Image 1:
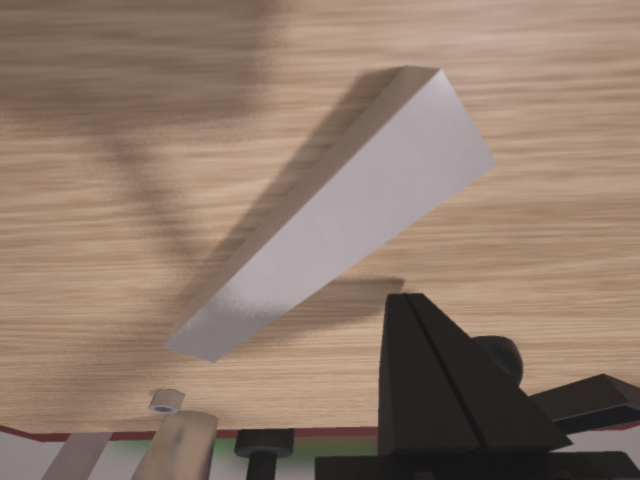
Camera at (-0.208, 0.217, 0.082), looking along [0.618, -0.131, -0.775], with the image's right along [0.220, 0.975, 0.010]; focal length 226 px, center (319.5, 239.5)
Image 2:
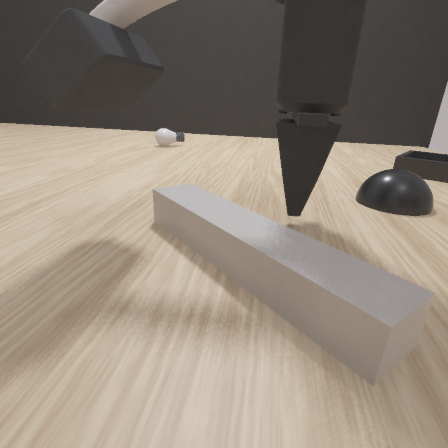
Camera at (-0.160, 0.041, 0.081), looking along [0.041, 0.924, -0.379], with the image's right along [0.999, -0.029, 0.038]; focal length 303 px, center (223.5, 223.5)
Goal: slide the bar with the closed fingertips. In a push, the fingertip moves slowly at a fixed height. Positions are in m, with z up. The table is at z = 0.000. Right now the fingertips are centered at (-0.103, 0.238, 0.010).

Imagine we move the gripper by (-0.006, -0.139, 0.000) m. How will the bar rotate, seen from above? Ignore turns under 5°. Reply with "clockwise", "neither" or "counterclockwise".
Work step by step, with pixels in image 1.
The push goes from (403, 297) to (160, 325).
In image 1, it goes mostly left.
The center of mass is at (277, 265).
The push's line passes below the center of mass.
Pushing left, below the center of mass, turns it clockwise.
Answer: clockwise

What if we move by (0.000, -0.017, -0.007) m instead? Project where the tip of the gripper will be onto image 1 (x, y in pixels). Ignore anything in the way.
(368, 290)

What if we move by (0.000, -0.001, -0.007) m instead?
(396, 287)

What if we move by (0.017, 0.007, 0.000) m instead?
(415, 313)
